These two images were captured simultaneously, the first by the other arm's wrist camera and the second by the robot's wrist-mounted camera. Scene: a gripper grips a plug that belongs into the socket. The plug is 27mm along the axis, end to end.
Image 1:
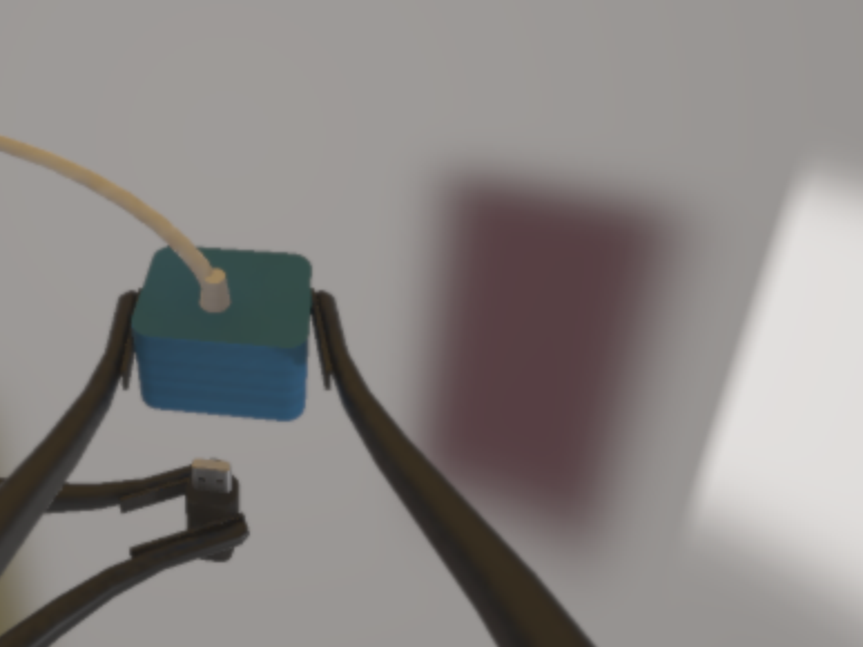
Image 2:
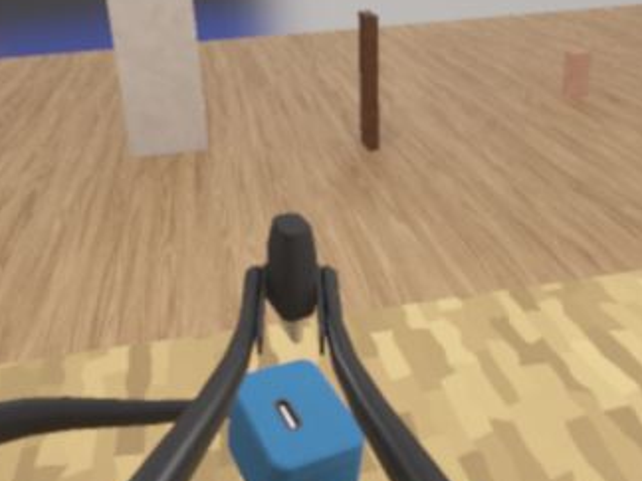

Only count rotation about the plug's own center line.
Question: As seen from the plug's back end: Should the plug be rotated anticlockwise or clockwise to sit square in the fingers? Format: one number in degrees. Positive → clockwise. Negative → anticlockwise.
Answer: 26
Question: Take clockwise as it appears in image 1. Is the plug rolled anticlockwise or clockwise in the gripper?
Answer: Clockwise
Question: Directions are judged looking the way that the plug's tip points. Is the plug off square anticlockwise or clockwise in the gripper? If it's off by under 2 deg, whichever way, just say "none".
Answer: Anticlockwise
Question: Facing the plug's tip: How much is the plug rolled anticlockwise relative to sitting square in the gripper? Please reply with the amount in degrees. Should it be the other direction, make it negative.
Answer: -26
